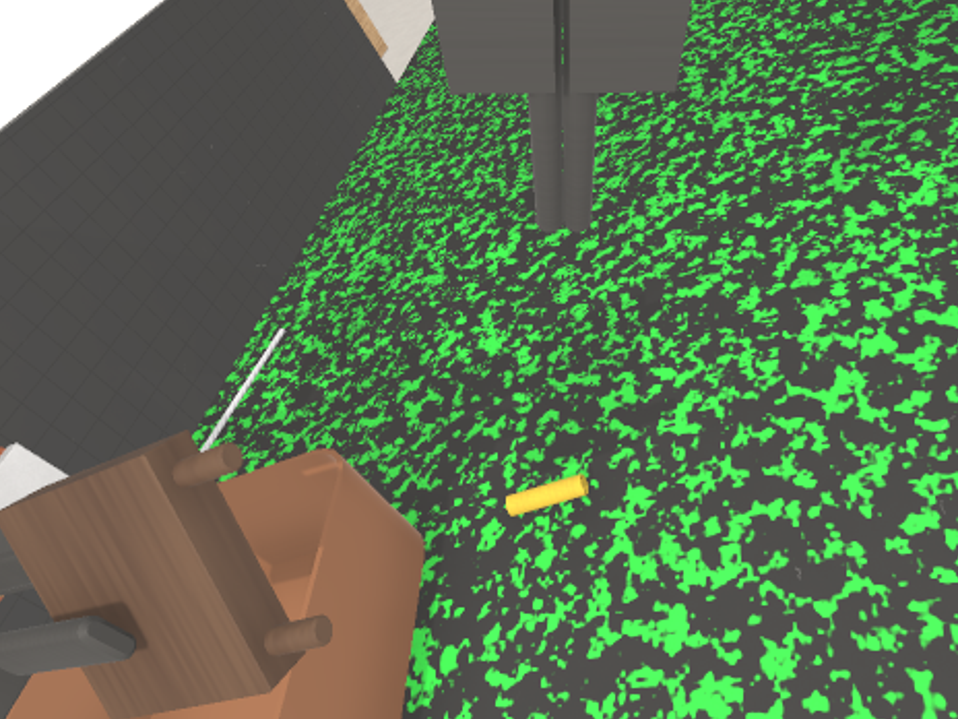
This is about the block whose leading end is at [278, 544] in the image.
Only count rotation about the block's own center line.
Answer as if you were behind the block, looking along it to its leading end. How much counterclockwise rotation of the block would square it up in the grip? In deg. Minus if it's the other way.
-28.2

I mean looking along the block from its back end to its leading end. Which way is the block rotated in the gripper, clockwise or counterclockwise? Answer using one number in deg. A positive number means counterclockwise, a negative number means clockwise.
28.2

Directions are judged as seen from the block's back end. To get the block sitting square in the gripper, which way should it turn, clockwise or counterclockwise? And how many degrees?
clockwise, 28.2°

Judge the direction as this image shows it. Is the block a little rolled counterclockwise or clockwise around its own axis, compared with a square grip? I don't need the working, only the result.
clockwise
